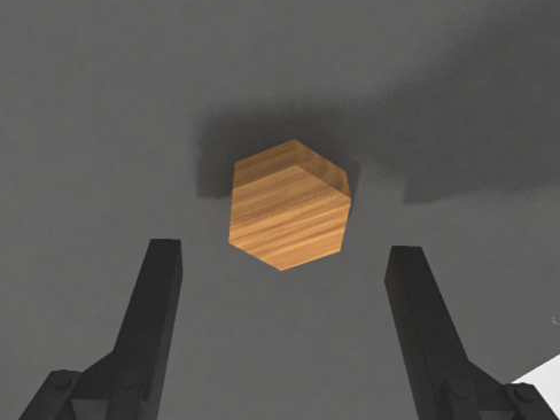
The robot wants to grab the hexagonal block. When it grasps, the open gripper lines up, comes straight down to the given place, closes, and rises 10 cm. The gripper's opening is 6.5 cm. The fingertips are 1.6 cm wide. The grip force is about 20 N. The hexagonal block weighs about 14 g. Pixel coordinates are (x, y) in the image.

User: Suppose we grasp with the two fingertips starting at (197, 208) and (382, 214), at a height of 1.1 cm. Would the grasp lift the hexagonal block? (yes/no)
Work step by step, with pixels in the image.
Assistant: Way in: clear.
The fingers overlap it by 0.6 cm from their tips.
Width at the pads: 3.9 cm
Once gripped, the pads press on it head-on.
Weight: about 14 g
Center of mass: (287, 206), 0.0 cm horizontally from the middle of where it's gripped
The pads can hold that.
Answer: yes
